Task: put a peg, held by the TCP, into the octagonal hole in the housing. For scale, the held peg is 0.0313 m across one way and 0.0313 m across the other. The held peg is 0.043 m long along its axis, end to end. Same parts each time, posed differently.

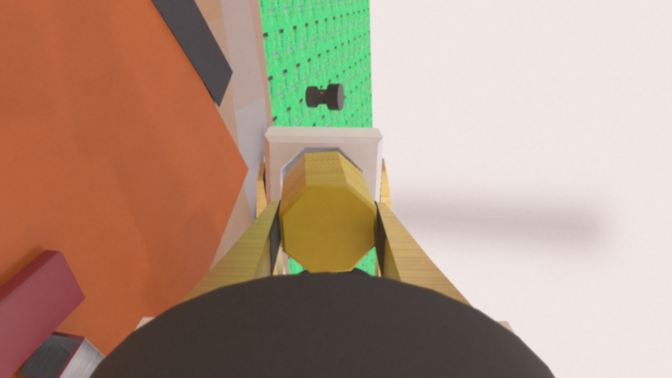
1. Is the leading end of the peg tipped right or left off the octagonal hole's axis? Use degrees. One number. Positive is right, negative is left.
-3

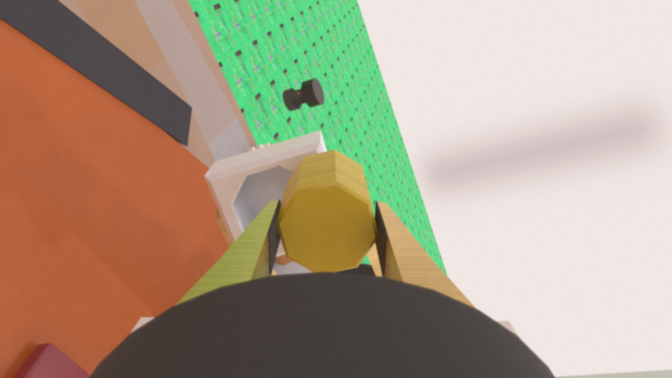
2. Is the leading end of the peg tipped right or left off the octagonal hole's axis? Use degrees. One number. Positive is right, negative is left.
+1

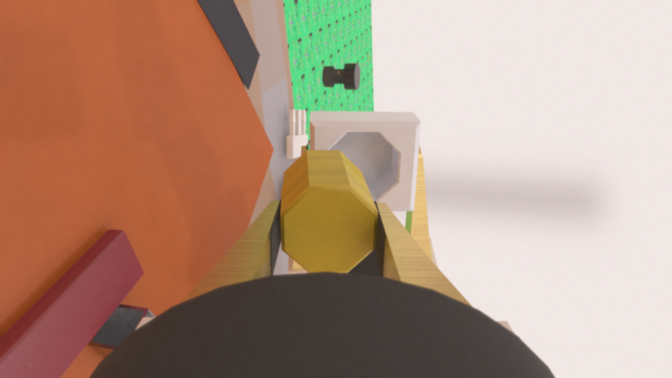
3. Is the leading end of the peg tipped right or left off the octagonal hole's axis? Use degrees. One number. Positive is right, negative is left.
-3

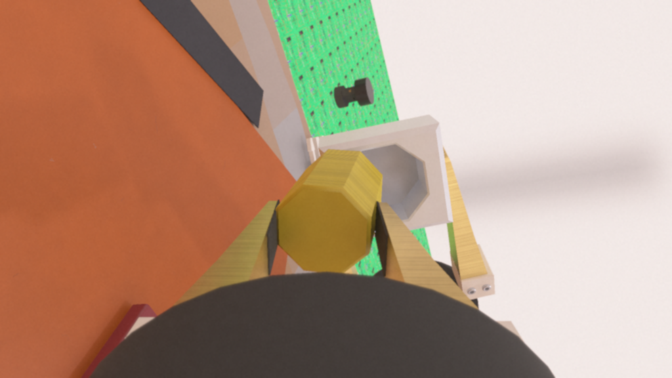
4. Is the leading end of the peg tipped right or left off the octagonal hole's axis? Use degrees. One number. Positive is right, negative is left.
+11

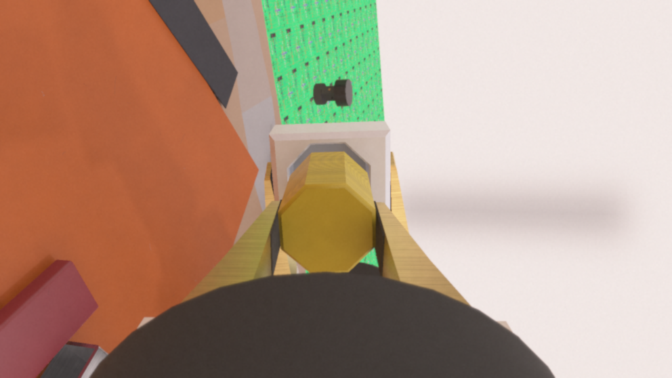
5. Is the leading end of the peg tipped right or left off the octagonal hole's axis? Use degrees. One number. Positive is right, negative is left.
0

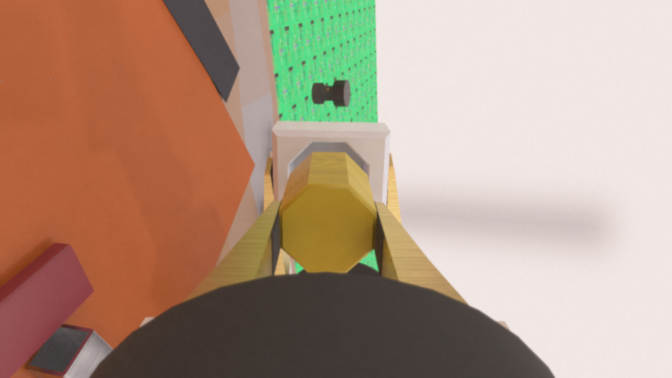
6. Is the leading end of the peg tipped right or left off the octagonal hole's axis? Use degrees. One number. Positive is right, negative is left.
0

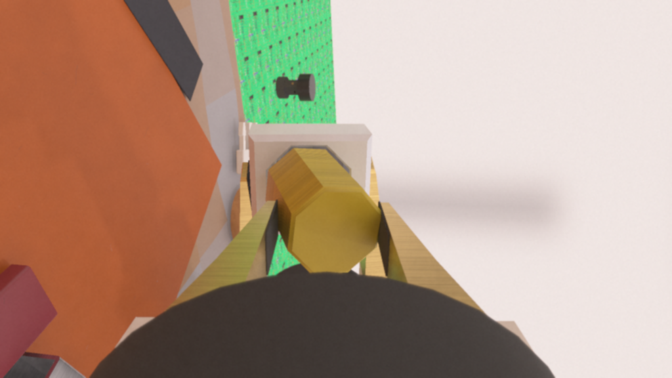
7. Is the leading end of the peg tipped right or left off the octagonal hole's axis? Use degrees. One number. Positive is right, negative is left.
-11

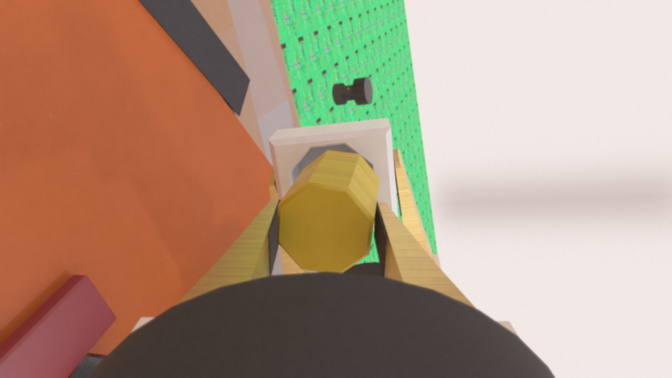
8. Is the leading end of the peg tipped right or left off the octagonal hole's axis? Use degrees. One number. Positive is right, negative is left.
+4
